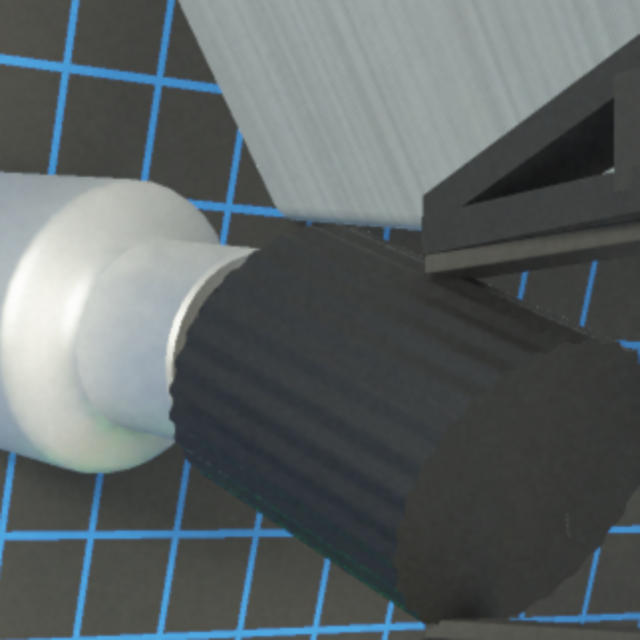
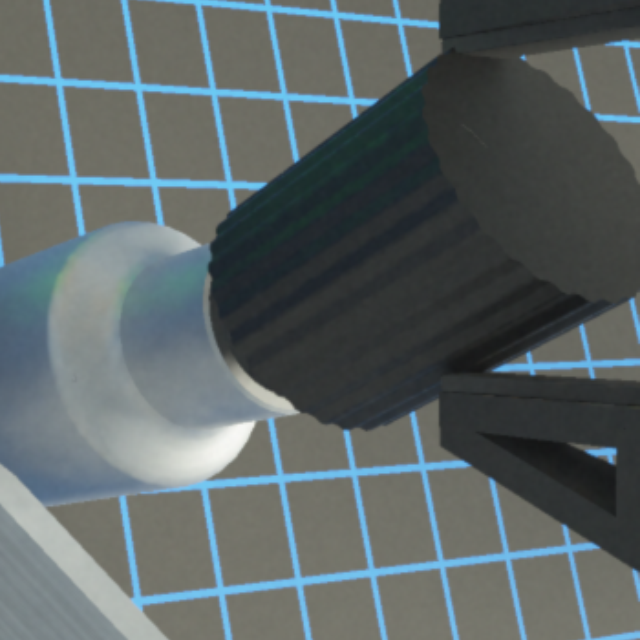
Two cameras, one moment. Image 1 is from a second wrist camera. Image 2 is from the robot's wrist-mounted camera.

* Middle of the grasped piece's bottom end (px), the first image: (286, 357)
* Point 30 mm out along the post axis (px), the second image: (565, 243)
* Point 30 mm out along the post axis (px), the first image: (557, 407)
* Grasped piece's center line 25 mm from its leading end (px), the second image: (534, 173)
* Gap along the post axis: 4.3 mm
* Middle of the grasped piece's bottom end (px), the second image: (314, 311)
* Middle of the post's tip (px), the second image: (279, 319)
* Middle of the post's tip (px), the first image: (249, 352)
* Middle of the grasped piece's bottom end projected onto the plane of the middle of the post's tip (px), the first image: (249, 351)

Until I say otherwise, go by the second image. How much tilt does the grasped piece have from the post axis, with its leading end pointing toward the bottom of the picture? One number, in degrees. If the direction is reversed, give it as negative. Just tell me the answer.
+14

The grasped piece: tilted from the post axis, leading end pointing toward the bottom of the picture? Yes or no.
Yes
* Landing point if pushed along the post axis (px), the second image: (279, 320)
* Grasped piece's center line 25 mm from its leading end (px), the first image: (519, 486)

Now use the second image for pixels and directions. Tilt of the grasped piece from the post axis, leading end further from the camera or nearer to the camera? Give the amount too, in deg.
Nearer, 3 degrees
